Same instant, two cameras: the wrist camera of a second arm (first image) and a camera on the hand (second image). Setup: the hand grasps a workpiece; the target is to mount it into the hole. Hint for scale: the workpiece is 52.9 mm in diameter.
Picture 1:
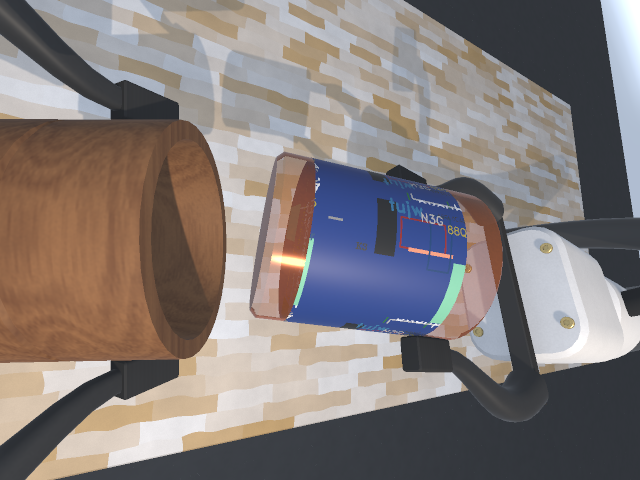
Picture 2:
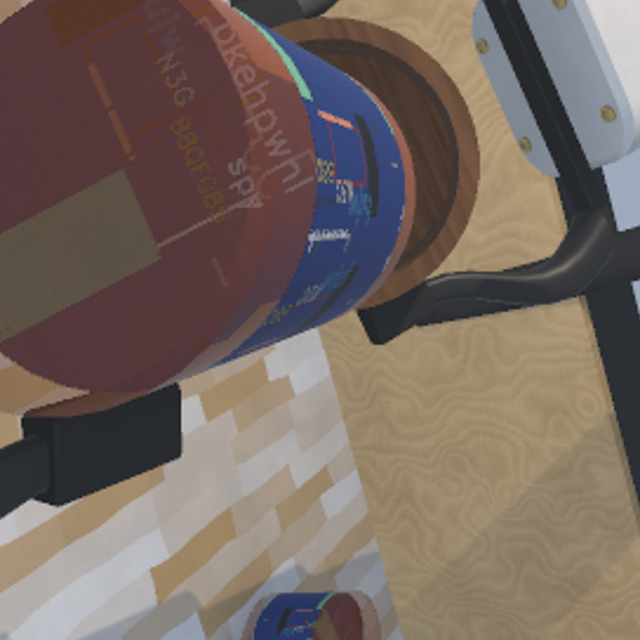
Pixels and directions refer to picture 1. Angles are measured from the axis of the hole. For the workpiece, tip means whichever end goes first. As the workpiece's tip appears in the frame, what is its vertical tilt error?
Tip tilted up
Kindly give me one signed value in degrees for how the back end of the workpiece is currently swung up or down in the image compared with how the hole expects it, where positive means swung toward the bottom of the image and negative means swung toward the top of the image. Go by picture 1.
+10°
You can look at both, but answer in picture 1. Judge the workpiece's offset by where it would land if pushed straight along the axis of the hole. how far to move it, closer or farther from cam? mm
closer, 9.1 mm
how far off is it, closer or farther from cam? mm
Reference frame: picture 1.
farther, 9.1 mm
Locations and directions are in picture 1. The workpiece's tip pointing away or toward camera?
toward
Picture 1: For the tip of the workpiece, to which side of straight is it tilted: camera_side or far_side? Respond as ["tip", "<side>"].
["tip", "camera_side"]
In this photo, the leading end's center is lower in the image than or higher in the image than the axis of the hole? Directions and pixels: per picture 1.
higher
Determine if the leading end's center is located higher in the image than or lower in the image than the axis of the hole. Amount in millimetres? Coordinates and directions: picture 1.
1.8 mm higher
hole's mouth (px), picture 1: (197, 239)
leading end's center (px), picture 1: (262, 233)
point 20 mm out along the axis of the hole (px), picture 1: (266, 238)
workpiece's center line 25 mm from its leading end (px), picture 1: (336, 246)
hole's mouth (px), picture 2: (333, 165)
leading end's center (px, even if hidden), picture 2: (287, 194)
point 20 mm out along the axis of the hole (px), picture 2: (324, 167)
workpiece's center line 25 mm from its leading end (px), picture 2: (228, 189)
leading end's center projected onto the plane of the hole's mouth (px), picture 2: (299, 190)
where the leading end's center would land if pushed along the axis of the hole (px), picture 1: (207, 233)
